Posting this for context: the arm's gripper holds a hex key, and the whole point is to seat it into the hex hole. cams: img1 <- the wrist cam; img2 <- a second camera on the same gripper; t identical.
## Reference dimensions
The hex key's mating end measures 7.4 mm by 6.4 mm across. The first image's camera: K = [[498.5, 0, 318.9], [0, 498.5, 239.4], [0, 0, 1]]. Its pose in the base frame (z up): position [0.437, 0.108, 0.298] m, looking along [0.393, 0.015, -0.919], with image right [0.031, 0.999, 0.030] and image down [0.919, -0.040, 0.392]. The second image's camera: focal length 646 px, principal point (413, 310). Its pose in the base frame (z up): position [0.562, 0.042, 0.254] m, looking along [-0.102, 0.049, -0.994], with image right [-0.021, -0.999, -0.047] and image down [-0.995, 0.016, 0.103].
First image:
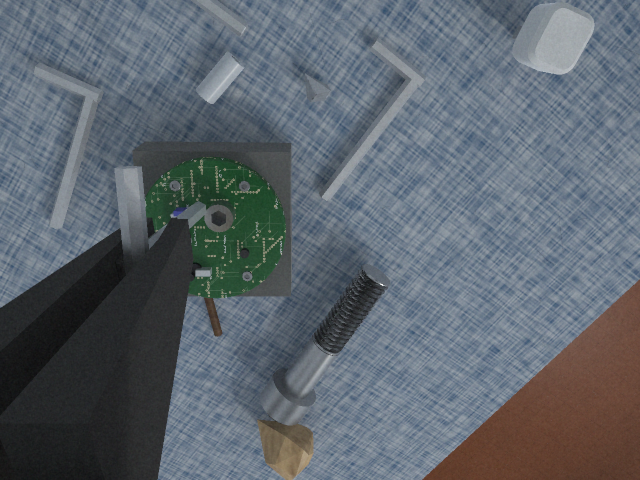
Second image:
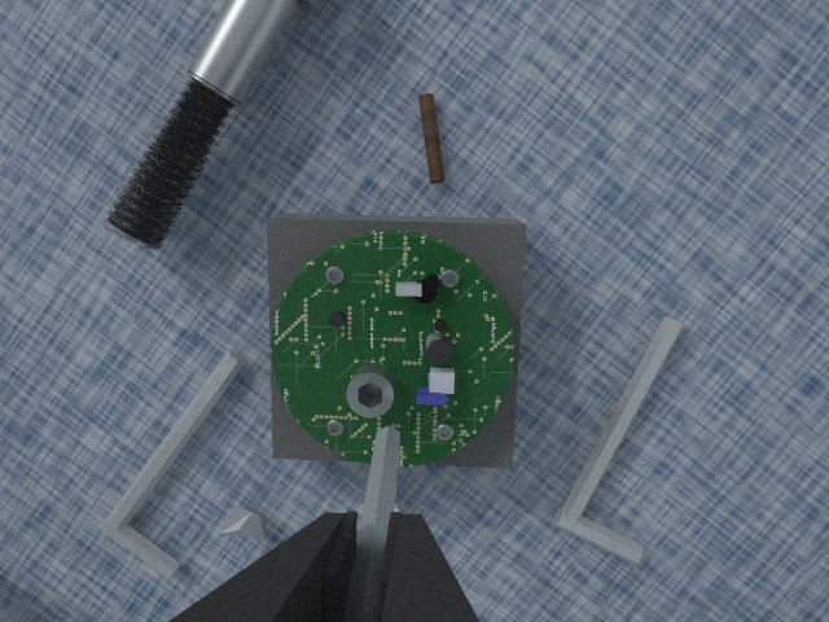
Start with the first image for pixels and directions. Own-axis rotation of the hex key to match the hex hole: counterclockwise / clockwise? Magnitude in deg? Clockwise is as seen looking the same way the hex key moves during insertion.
clockwise, 1°

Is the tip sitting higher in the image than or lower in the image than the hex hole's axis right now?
higher

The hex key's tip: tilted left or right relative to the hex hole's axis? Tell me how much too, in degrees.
right, 2°

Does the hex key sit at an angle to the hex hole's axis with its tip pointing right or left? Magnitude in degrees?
right, 2°

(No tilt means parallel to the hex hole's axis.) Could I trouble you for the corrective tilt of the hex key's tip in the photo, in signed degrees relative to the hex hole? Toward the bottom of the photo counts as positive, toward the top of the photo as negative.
-3°

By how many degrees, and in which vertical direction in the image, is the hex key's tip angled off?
3° down
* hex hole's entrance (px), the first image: (218, 218)
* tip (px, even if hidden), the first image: (199, 208)
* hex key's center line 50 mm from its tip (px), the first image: (166, 236)
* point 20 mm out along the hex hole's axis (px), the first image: (211, 230)
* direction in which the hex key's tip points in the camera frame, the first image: [0.00, -0.26, 0.97]
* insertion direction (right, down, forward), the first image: [-0.03, -0.30, 0.95]
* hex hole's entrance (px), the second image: (370, 395)
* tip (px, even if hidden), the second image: (388, 437)
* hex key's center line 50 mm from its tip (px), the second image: (373, 548)
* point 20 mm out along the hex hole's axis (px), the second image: (361, 421)
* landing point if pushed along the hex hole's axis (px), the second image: (392, 421)
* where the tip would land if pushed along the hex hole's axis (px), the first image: (204, 203)
